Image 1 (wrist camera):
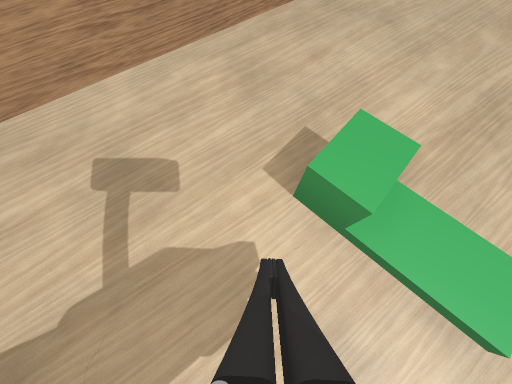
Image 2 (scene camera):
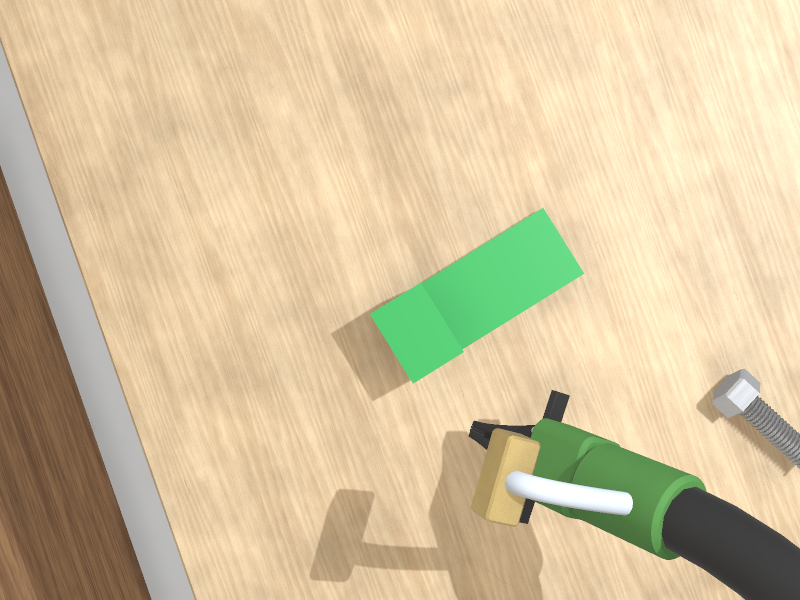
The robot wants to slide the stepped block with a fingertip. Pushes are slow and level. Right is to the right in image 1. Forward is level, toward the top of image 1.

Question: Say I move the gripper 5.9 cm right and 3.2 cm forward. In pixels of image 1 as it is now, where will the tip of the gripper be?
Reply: (361, 214)

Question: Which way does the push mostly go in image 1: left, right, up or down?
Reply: right

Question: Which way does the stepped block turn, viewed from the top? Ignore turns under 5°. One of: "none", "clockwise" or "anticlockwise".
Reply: none

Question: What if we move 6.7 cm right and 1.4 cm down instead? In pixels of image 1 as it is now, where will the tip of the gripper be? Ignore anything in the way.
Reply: (373, 269)

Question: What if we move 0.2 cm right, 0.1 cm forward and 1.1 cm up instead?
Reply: (276, 266)

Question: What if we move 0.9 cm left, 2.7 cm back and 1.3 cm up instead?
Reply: (255, 330)

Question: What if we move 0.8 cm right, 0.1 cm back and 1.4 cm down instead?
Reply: (282, 271)
